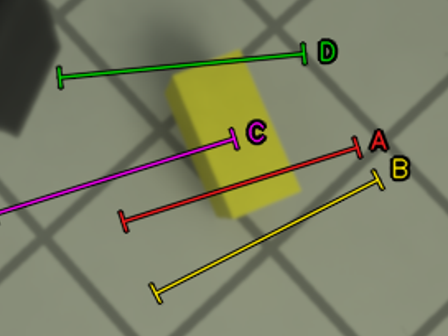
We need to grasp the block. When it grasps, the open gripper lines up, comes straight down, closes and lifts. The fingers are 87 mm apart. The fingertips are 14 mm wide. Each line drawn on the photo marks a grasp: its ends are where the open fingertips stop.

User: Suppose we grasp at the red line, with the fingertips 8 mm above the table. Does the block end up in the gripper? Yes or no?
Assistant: Yes
